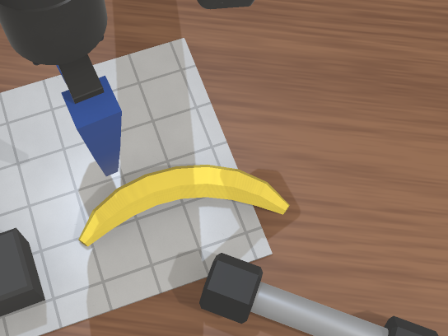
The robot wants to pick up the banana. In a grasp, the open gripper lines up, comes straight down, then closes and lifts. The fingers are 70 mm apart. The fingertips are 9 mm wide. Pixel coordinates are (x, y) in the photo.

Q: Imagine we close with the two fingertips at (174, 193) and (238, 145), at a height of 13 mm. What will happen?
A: A finger hits the banana on the way in.
